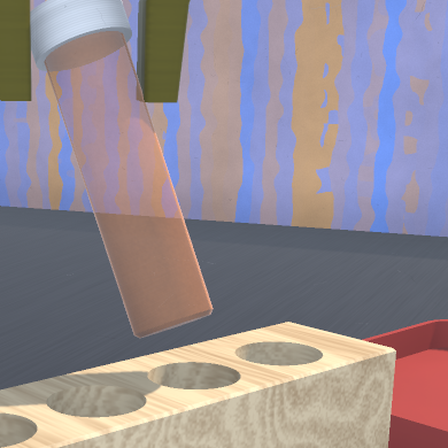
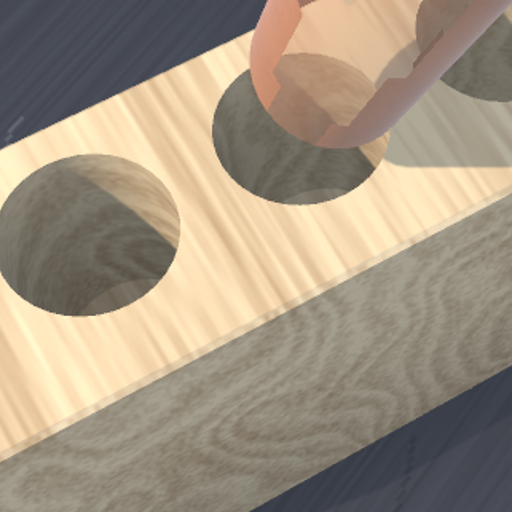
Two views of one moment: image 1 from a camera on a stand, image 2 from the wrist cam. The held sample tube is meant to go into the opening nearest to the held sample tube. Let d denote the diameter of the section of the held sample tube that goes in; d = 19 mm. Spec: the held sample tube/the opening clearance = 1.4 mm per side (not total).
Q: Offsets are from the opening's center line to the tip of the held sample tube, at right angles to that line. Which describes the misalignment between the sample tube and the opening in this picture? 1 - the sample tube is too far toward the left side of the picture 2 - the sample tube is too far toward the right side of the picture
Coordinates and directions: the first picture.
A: 1
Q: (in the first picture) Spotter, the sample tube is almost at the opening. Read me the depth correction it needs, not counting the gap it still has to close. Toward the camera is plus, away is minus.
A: -1.2 mm
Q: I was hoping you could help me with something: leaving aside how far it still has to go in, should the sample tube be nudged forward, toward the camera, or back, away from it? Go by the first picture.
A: back
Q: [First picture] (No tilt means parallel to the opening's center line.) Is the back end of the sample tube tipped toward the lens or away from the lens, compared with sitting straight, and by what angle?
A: Away from the lens, 16°
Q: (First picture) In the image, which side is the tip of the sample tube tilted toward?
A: Right
